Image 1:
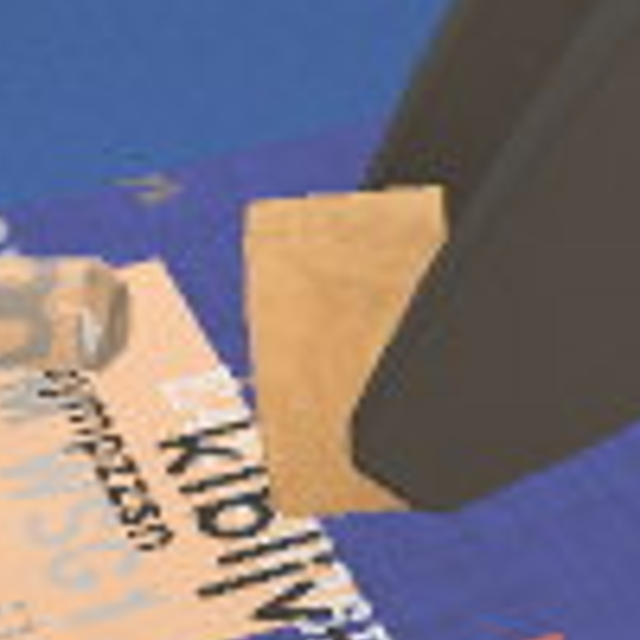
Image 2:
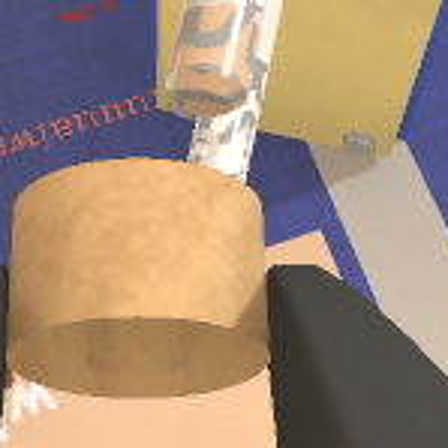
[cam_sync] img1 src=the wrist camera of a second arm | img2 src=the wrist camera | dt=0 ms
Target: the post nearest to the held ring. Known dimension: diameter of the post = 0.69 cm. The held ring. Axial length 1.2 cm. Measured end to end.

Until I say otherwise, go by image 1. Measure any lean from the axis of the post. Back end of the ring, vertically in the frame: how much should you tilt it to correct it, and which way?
7.5°, down
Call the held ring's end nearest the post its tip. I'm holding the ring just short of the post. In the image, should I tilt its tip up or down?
Up
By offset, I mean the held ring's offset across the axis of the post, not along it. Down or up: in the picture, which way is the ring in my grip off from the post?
down
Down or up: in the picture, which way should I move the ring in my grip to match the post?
up
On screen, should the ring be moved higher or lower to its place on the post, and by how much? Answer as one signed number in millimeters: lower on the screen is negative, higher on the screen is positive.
+2.2 mm
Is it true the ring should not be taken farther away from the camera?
No
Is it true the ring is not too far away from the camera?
Yes
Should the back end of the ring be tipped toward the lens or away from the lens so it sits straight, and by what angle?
Toward the lens, 11.3°
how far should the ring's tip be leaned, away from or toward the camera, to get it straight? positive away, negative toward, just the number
+11.3°
